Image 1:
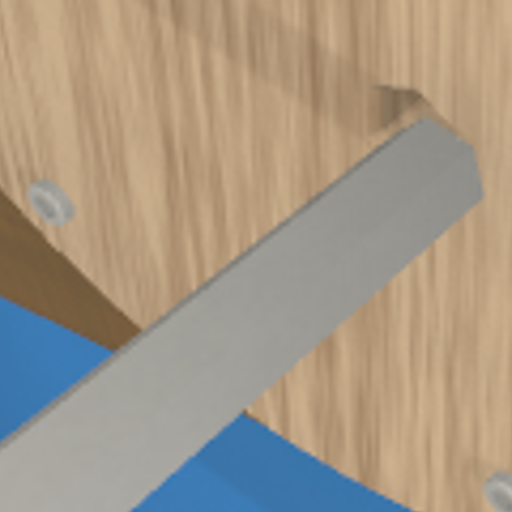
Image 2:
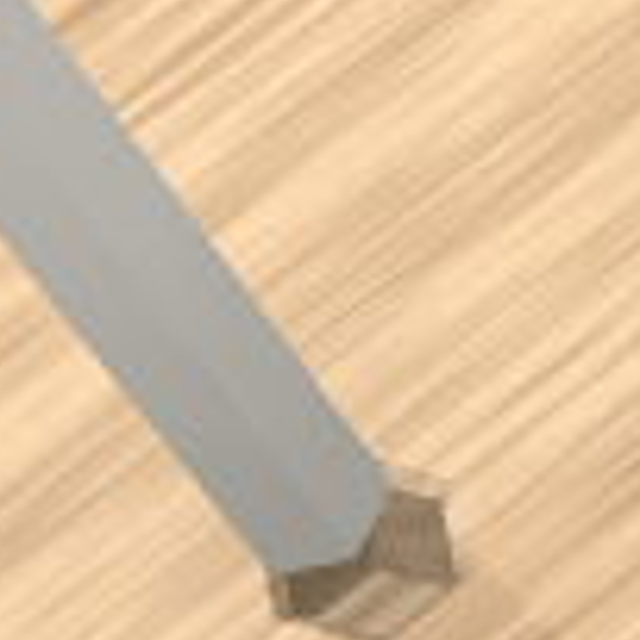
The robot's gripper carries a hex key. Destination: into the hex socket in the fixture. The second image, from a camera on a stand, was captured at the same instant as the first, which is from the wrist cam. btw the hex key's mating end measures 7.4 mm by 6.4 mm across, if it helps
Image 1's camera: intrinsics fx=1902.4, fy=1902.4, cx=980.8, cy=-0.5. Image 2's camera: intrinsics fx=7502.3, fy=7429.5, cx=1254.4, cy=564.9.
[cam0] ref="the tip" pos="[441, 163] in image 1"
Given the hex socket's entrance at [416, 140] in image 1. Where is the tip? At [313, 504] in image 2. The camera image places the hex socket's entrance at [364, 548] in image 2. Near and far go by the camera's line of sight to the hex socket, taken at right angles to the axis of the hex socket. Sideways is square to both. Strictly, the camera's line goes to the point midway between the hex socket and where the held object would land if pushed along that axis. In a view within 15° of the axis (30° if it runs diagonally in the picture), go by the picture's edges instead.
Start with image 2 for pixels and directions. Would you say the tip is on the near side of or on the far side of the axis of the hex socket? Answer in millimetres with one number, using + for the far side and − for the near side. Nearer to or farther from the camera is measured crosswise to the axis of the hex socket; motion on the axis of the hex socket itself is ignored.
2
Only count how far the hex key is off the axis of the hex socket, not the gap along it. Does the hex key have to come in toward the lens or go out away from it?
in
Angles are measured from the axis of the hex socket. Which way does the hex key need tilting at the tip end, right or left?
Left
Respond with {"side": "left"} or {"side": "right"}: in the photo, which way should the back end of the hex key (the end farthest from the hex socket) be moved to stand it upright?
{"side": "right"}
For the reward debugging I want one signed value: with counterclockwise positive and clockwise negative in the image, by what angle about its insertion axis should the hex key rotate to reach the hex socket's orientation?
-22°
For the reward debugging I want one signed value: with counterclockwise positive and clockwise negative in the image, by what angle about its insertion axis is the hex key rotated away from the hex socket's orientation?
22°
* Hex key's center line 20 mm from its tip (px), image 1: [231, 338]
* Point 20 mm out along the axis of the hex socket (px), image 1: [181, 337]
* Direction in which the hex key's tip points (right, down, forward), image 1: [0.35, -0.42, 0.84]
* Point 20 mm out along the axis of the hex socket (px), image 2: [296, 303]
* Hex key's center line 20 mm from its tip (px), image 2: [144, 288]
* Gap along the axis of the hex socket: 1 mm
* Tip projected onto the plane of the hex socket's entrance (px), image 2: [316, 514]
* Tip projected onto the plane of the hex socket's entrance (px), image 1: [449, 156]
